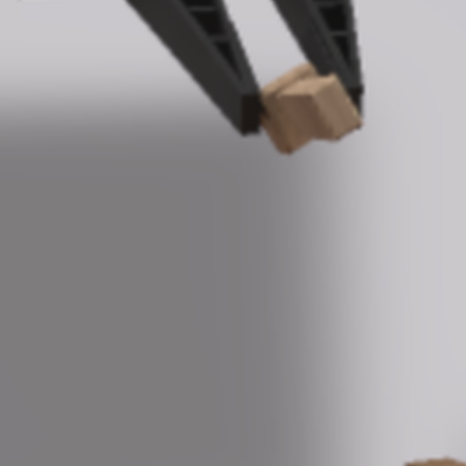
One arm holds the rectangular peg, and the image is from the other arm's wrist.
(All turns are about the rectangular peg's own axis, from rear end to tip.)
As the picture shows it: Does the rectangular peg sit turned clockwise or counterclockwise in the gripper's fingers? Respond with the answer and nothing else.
Counterclockwise

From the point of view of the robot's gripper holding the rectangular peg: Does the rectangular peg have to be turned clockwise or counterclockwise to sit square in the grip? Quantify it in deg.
Counterclockwise, 29°

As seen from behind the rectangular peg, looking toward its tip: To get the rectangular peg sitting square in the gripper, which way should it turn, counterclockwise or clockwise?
Counterclockwise
